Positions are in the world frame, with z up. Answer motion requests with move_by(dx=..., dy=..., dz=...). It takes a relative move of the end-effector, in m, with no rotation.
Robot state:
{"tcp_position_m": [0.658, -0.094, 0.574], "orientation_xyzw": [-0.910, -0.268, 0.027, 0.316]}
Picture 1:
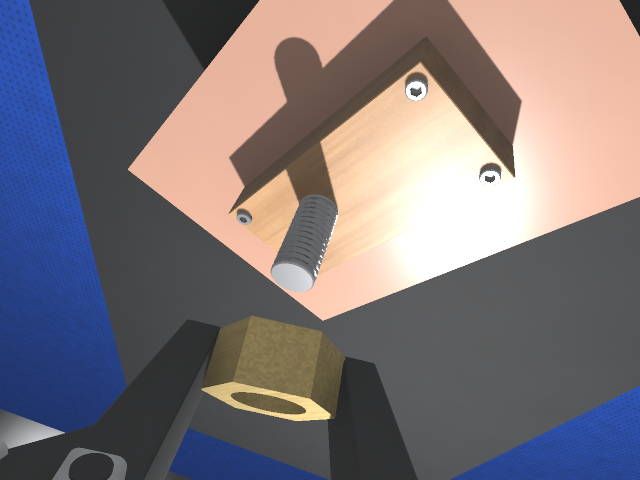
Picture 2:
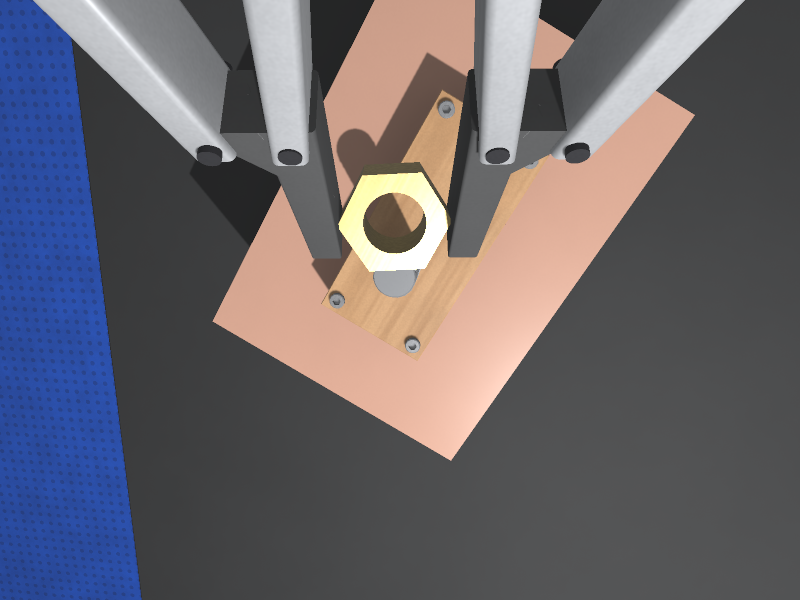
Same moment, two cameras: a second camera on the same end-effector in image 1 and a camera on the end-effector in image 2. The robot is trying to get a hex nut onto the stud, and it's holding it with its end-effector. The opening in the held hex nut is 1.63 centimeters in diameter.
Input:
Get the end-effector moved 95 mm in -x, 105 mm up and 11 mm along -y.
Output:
move_by(dx=-0.095, dy=-0.011, dz=0.105)
